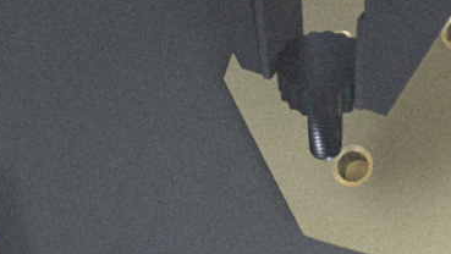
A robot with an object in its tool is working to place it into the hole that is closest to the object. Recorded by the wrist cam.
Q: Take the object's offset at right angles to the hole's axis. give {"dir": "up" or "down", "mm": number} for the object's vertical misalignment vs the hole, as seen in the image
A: {"dir": "down", "mm": 3}

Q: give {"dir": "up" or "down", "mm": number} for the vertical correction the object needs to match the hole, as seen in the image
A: {"dir": "up", "mm": 3}

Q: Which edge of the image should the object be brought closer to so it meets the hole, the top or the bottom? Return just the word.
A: top

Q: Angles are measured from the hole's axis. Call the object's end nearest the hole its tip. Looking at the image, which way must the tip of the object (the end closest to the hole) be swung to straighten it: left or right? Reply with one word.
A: right

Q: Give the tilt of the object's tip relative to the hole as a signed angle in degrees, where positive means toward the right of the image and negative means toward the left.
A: -9°

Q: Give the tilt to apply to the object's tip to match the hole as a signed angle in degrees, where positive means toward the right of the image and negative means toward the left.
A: +9°

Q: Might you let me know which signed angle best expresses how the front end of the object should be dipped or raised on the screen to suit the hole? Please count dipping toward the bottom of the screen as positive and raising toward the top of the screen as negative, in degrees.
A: -27°
